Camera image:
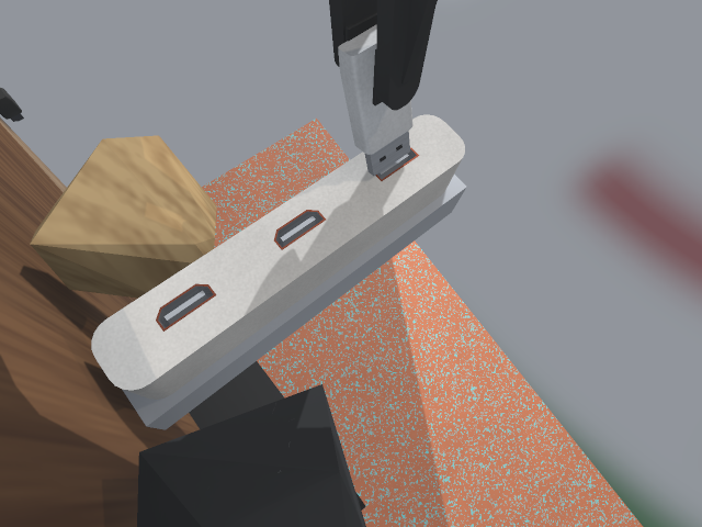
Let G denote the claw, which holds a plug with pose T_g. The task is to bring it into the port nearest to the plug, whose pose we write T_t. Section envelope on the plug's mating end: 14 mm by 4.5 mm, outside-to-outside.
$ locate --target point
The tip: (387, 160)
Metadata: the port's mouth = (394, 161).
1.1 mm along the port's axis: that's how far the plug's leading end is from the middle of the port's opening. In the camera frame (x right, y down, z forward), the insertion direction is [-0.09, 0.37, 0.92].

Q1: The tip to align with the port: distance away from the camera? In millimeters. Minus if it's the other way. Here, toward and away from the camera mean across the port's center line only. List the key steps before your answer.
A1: Tip at (387, 160), port at (394, 161)
Gap along the axis ≈ 1.1 mm
Pushed straight in, it lands at (387, 162)
Its miss has a component of 3.0 px nearer to the camera
Scale that way ≈ 2.81 px/mm
Offset = 3.0 / 2.81 = 1.1 mm
So: 1.1
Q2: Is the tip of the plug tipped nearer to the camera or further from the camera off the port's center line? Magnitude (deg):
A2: Nearer, 10 degrees
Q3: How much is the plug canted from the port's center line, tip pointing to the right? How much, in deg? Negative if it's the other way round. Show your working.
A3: Tip at (387, 160)
30 mm back along its center line: (374, 68)
If it were straight, that would be at (407, 87)
The difference has a component of 38.1 px to the left
At about 4.16 px/mm, that's 38.1 / 4.16 = 9.2 mm
Its tail end leans asin(9.2 / 30) = 18° that way, so its tip points to the right
So: 18
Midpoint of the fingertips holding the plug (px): (375, 85)
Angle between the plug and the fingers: 12 degrees
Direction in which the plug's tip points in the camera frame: [0.17, 0.58, 0.80]
